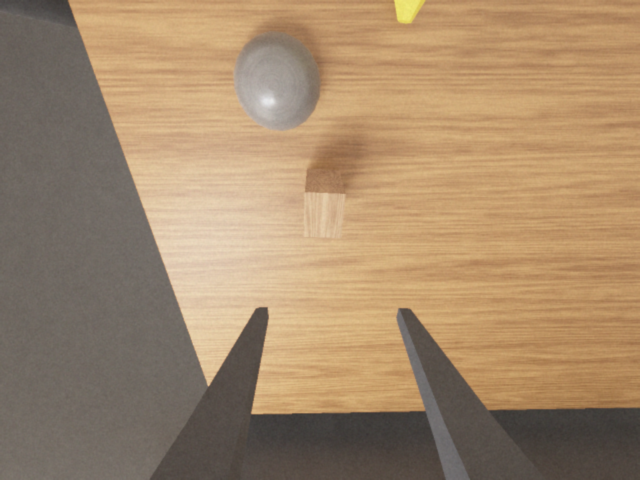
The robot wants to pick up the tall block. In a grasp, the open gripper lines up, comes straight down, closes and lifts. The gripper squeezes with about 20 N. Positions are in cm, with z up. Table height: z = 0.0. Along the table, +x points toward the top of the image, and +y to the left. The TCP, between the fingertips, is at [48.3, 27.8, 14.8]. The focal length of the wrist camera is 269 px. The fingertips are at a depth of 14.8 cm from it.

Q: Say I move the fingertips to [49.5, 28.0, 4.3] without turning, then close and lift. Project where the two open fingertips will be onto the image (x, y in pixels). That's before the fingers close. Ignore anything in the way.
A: [282, 211] and [364, 212]

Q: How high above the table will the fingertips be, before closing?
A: 4.3 cm

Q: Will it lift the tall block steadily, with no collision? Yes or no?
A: Yes
